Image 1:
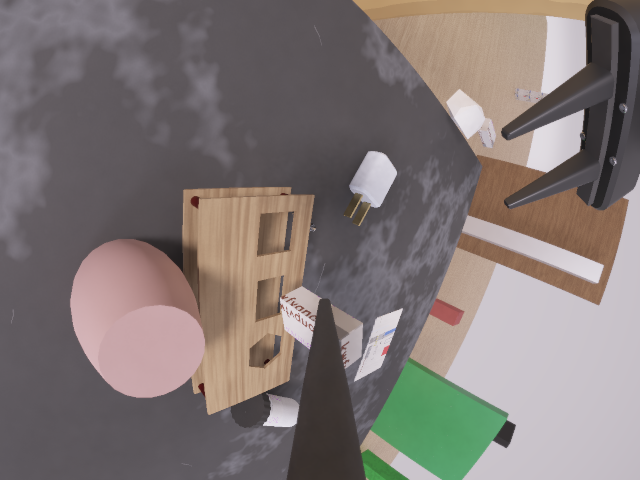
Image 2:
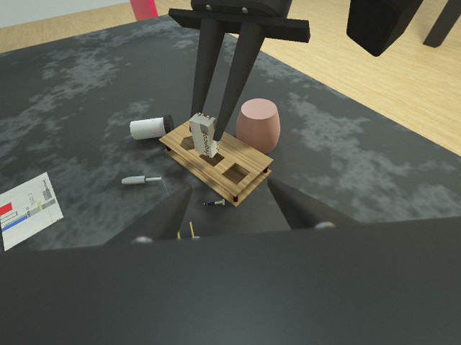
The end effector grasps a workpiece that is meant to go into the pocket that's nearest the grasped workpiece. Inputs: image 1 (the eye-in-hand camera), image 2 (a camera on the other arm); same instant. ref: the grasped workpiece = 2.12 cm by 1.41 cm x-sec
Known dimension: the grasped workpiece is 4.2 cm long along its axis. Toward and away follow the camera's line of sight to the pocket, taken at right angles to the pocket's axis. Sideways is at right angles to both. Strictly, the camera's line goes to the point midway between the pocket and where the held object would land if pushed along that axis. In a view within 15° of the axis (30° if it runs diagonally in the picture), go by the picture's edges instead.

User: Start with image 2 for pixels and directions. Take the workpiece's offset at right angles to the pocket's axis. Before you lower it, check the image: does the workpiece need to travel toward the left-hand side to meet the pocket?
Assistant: No
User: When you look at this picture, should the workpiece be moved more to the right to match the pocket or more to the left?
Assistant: right
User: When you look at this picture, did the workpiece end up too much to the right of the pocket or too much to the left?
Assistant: left
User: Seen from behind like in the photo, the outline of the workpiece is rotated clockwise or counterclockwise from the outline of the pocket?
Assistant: counterclockwise
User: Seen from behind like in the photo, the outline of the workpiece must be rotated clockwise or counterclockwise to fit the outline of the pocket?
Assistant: clockwise
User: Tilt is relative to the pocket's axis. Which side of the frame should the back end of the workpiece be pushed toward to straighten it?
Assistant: Left
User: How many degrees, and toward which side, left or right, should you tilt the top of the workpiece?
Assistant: 2 degrees, left
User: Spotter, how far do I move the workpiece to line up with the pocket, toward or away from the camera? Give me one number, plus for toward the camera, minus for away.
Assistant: -2.8 mm
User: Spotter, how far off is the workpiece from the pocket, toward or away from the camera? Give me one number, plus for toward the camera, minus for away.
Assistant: +2.8 mm
